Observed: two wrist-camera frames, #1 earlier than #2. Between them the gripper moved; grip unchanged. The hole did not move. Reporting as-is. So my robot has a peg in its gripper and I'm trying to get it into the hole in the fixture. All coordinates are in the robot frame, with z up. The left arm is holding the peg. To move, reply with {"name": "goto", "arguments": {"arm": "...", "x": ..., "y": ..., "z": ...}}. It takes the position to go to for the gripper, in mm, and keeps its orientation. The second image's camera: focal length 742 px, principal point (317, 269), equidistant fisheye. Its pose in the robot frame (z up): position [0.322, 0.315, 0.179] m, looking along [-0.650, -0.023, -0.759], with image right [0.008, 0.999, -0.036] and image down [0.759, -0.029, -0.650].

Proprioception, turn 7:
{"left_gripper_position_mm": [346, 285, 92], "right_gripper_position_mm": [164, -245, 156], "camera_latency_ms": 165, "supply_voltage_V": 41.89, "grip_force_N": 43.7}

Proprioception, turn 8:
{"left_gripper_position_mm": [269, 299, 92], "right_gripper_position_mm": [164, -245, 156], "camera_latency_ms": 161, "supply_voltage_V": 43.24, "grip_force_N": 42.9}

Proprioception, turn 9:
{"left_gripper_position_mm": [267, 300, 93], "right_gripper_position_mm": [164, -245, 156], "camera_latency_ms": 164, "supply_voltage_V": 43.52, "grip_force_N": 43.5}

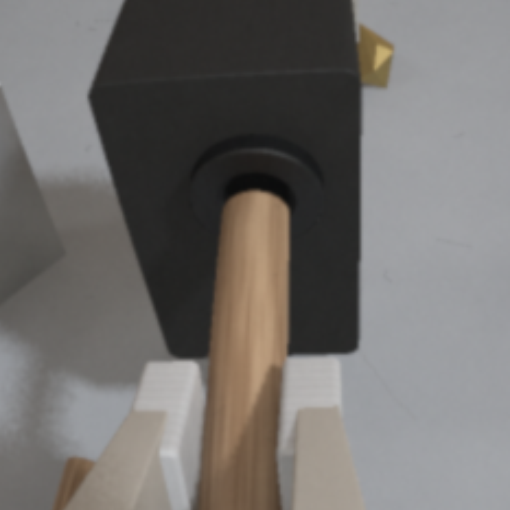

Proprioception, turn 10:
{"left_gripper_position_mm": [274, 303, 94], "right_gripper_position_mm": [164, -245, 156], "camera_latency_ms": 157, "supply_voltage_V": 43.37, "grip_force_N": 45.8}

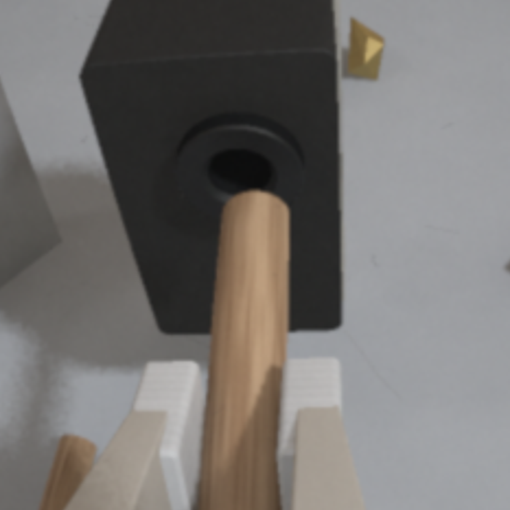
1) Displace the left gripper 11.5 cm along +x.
{"name": "goto", "arguments": {"arm": "left", "x": 389, "y": 303, "z": 94}}

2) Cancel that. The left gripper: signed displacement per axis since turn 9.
[7, 3, 1]
